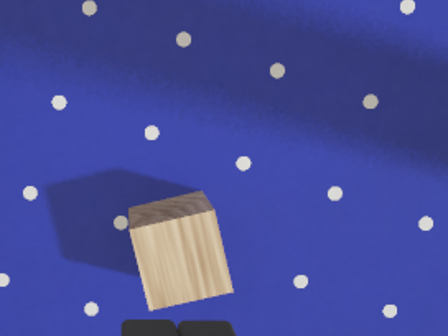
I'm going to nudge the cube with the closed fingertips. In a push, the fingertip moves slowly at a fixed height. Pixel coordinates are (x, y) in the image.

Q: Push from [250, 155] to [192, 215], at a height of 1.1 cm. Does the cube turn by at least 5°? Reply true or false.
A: true
